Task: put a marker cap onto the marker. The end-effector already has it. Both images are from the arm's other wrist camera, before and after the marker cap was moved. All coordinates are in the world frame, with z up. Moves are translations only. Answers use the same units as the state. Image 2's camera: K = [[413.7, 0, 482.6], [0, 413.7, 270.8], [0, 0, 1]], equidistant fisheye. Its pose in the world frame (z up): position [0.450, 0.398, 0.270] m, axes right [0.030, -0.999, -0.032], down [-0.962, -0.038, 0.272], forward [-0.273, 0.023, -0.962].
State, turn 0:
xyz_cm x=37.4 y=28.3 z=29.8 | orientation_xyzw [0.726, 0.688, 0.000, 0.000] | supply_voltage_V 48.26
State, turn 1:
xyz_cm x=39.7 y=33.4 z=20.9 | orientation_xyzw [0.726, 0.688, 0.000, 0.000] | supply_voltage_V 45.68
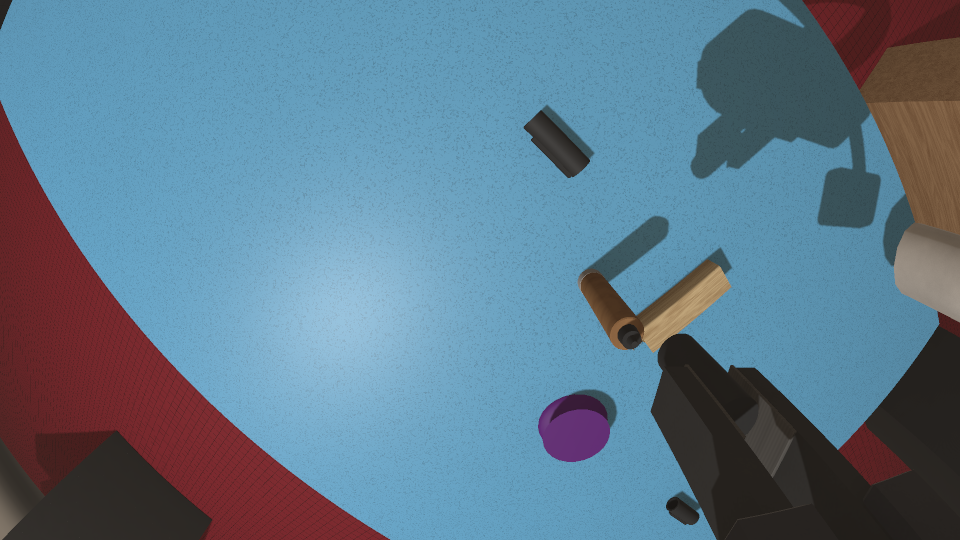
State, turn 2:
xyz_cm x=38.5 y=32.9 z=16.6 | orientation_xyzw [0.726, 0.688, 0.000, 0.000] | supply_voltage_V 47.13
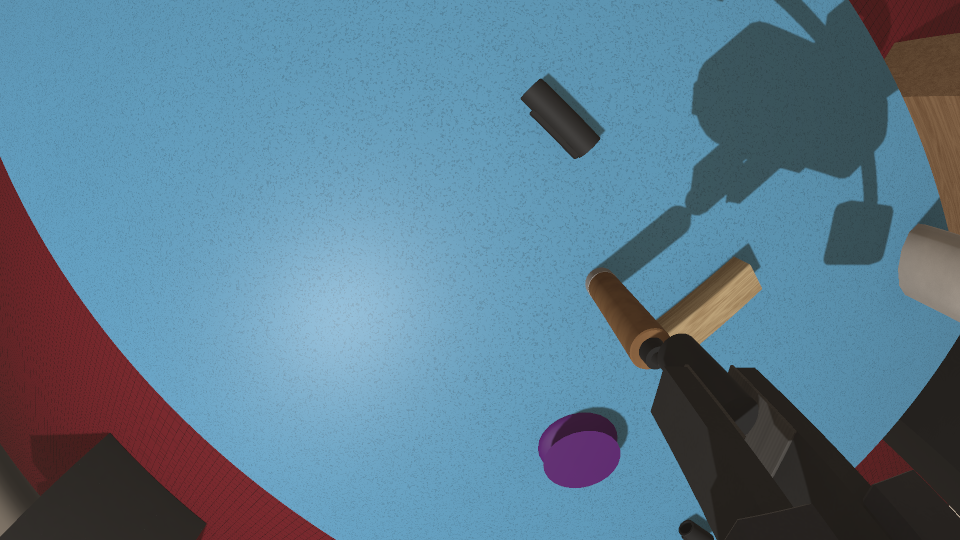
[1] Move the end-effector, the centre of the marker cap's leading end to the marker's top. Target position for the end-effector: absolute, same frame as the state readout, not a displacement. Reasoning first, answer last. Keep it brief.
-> Now at x=38.5 y=32.9 z=16.6
Move by x=-0.6 y=0.4 z=-0.2
x: 38.5 - 0.6 = 37.9
y: 32.9 + 0.4 = 33.3
z: 16.6 - 0.2 = 16.4
Answer: x=37.9 y=33.3 z=16.4

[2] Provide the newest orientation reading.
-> [0.726, 0.688, 0.000, 0.000]

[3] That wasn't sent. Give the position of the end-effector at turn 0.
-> x=37.4 y=28.3 z=29.8

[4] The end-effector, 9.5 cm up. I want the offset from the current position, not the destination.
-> x=0.0 y=0.0 z=9.5
